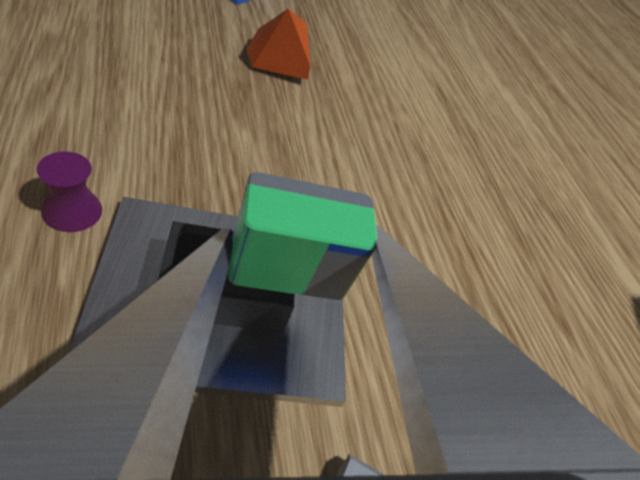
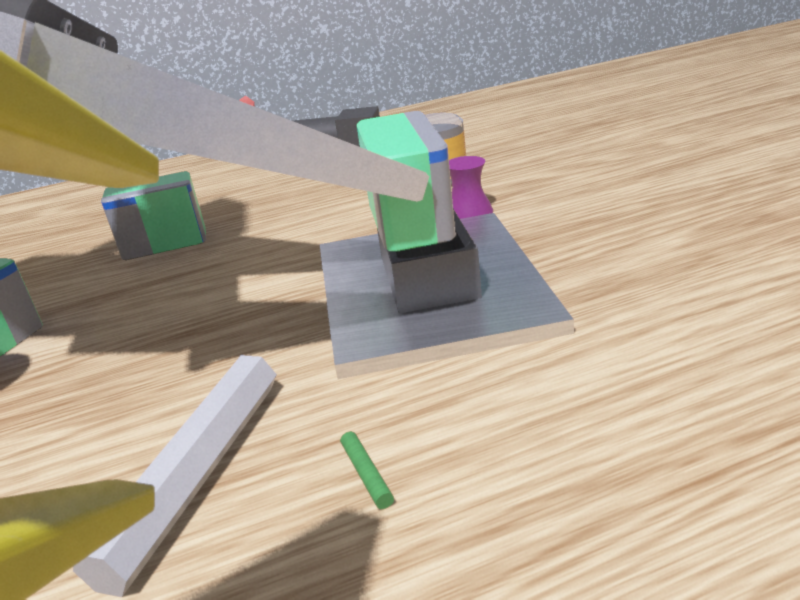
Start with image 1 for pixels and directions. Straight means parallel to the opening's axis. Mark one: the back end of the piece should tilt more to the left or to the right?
left

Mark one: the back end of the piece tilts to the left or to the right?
right

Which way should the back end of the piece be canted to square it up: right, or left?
It should be canted left.

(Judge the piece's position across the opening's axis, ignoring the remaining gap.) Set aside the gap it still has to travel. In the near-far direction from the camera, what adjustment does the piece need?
Move it farther from the camera.

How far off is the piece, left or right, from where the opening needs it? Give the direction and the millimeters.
20.4 mm right

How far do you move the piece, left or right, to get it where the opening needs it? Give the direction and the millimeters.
20.4 mm left

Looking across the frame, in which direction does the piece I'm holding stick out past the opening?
To the right.
